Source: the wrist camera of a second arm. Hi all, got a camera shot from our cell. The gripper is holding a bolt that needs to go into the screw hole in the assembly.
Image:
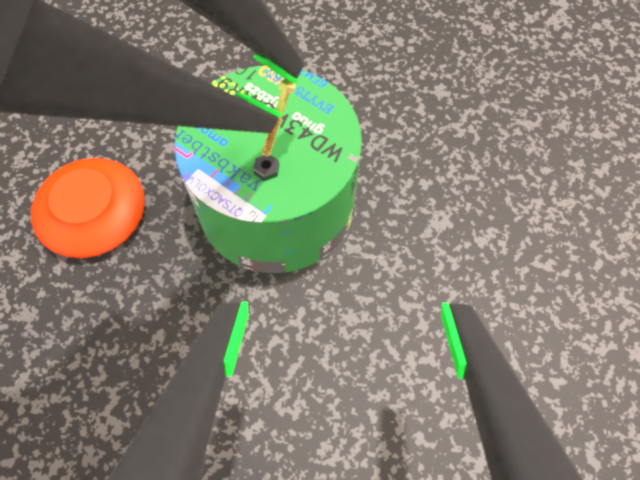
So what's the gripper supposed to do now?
Swing the bolt's tail end 22° to the left and 25° nearer to the camera, pivoting on its bottom. Move the bolt 0.5 mm nearer to the camera. Then push it straight in.
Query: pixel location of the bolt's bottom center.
x=265, y=153
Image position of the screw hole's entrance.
x=266, y=164
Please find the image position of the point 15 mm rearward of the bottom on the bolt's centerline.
x=278, y=115
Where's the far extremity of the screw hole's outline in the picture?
x=265, y=159
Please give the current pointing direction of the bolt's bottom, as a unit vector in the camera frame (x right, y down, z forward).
[-0.32, 0.76, 0.57]
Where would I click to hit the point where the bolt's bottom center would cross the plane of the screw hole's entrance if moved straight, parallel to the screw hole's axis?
x=267, y=163
